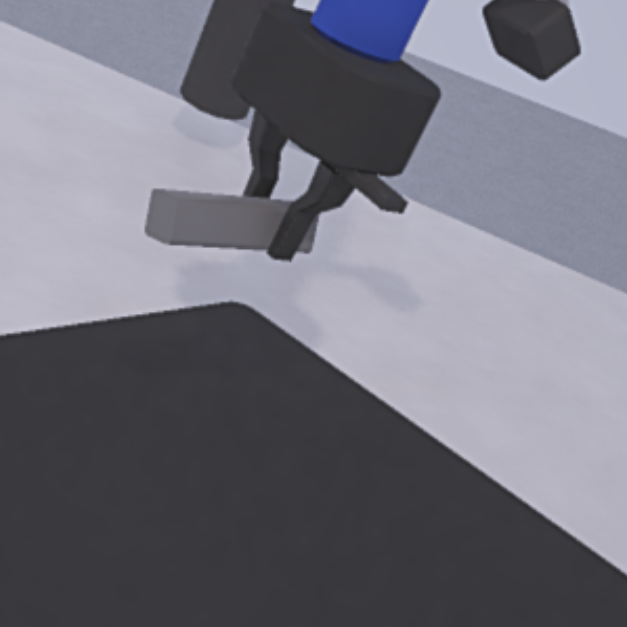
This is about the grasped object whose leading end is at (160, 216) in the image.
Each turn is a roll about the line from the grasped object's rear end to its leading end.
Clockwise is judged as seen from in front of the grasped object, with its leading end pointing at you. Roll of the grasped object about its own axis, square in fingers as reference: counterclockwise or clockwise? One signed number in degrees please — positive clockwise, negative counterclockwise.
-16
